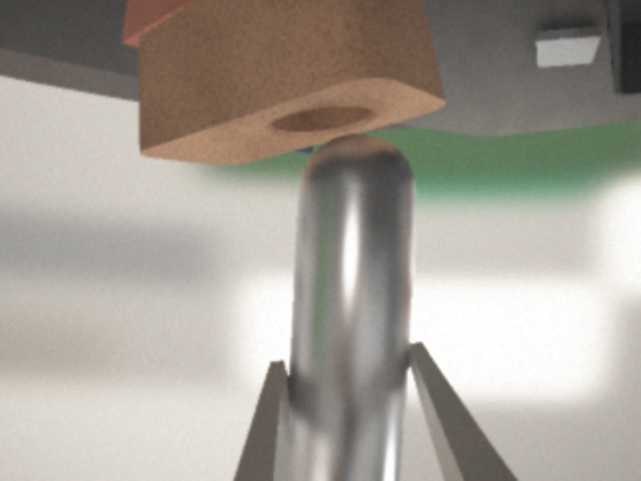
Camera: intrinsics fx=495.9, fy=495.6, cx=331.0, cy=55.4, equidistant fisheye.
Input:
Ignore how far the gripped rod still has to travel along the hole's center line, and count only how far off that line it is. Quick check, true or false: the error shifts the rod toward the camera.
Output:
True
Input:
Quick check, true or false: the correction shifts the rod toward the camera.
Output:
False
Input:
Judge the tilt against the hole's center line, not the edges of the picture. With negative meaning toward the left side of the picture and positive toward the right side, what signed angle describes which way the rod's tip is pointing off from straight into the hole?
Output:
+10°
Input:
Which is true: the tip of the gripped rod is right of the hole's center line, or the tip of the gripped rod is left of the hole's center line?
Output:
Right
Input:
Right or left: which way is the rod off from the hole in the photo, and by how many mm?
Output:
Right, 10.2 mm
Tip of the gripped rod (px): (359, 135)
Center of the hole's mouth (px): (321, 122)
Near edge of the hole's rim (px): (318, 109)
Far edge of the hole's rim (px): (324, 133)
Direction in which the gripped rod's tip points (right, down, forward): [0.05, -0.93, 0.35]
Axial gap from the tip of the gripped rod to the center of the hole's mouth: 9.0 mm
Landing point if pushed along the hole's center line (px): (354, 104)
